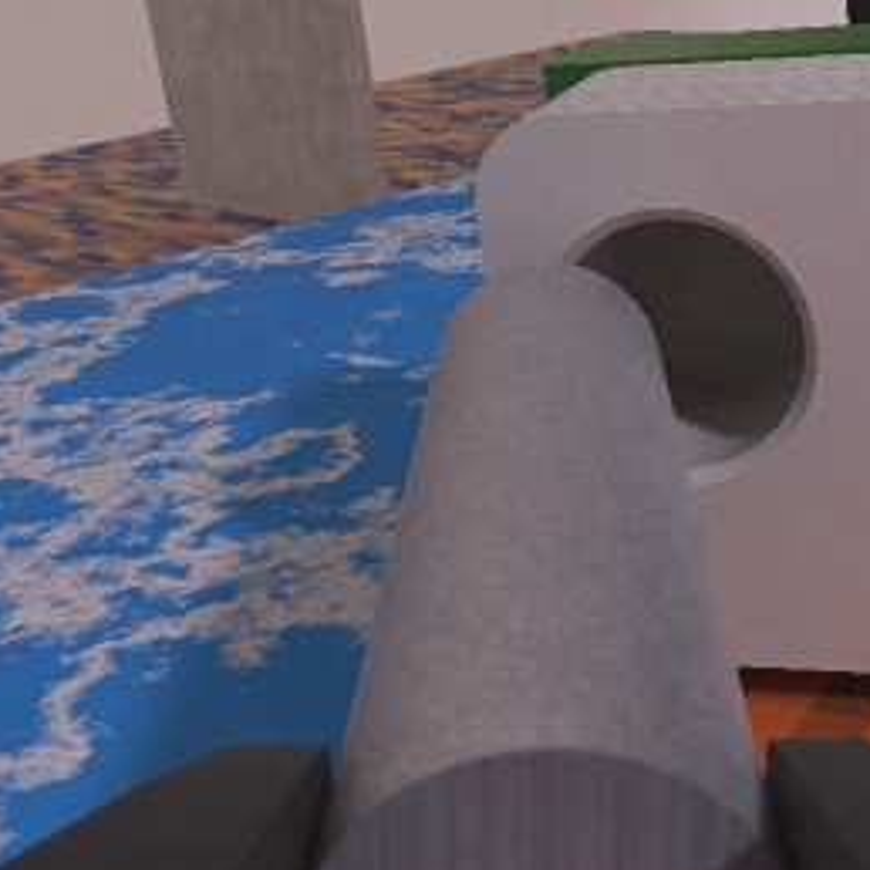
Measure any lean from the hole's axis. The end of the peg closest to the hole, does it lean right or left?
It leans left.
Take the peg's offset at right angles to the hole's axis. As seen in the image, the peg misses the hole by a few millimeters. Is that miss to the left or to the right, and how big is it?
To the left, 15.3 mm
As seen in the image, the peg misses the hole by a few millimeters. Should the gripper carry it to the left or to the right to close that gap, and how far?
To the right, 15.3 mm
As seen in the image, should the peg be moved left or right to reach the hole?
Right
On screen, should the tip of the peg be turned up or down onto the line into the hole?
up
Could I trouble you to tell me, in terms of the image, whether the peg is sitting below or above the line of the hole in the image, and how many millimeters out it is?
Below, 1.7 mm
